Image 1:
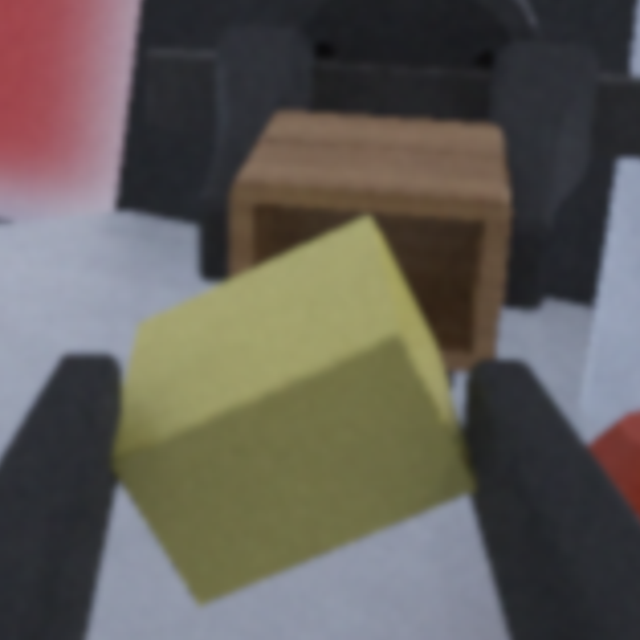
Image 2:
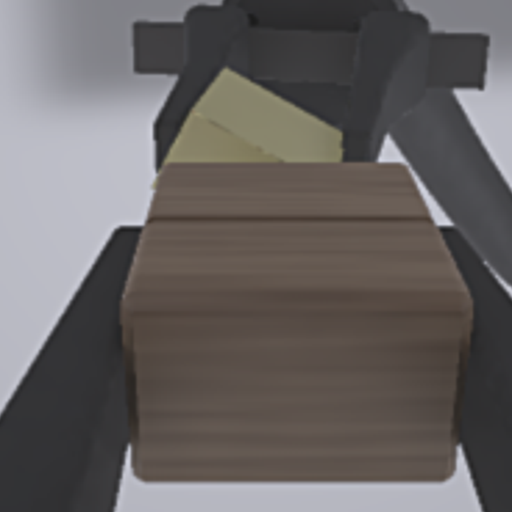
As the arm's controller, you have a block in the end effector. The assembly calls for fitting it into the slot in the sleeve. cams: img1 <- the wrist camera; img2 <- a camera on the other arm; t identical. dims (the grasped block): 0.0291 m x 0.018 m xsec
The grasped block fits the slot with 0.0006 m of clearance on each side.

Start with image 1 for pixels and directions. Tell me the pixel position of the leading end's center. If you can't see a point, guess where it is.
[287, 333]
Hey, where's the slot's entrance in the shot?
[364, 278]
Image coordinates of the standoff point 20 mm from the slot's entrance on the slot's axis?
[349, 347]
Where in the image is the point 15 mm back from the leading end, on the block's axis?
[290, 399]
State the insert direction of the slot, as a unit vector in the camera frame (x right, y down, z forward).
[0.17, -0.32, 0.93]
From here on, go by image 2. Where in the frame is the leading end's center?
[240, 189]
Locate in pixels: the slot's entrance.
[284, 238]
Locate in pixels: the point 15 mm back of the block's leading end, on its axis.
[254, 158]
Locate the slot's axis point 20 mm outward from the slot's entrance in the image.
[280, 183]
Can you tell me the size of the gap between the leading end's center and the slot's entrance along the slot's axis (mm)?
22.9
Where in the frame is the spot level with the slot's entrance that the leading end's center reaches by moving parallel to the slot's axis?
[237, 253]
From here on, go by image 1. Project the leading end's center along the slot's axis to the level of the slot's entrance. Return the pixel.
[312, 257]
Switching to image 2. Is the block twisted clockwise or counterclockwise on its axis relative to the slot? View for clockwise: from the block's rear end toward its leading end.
counterclockwise
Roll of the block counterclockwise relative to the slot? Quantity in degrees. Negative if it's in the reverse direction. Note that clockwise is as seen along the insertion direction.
28
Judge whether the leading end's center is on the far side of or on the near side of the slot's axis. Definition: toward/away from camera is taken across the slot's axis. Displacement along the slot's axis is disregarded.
far side
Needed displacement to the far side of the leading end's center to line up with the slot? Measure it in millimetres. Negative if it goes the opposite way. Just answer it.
-2.4
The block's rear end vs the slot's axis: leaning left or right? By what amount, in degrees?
10 deg right
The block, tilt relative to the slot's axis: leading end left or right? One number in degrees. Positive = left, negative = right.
10
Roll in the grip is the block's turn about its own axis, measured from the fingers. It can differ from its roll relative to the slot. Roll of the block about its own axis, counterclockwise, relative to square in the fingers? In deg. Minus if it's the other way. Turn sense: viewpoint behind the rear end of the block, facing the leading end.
28
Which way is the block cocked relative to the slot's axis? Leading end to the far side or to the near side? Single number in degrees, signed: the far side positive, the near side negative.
0
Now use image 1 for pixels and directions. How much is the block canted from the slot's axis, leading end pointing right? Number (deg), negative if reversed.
-9
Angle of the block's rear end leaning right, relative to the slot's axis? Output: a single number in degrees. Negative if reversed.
9
